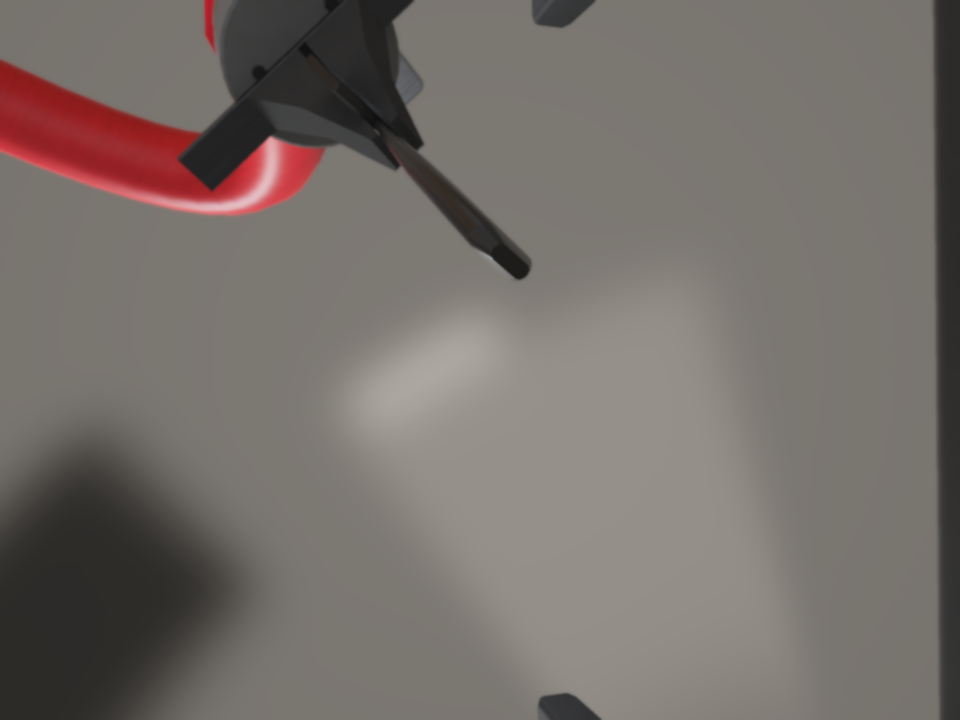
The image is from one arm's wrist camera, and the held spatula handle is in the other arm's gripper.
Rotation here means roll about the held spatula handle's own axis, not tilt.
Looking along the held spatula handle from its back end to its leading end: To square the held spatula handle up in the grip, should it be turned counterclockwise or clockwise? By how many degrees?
counterclockwise, 7.3°

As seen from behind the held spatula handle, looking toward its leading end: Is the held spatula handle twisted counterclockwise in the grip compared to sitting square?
no

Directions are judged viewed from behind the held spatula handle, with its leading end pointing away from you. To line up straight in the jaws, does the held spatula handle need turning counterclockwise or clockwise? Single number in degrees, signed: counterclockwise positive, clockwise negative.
7.3
